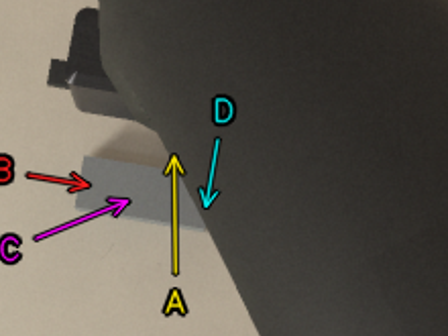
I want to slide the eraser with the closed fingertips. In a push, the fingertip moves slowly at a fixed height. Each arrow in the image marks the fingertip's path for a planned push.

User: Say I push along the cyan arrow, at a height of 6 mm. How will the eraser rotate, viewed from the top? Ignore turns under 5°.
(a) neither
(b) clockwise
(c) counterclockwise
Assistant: b
